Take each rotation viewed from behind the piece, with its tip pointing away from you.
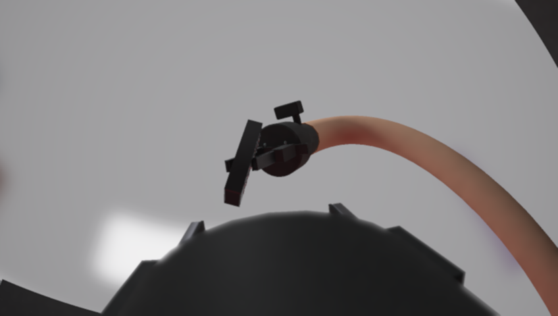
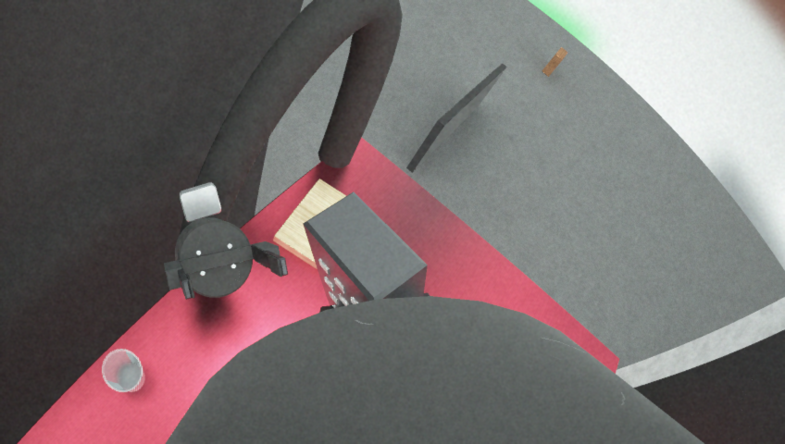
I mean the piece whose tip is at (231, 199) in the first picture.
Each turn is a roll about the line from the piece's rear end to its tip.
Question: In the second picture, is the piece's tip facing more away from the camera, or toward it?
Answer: away

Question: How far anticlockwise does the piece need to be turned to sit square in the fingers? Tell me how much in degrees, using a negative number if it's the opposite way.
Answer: -31

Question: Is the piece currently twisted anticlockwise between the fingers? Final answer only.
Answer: yes
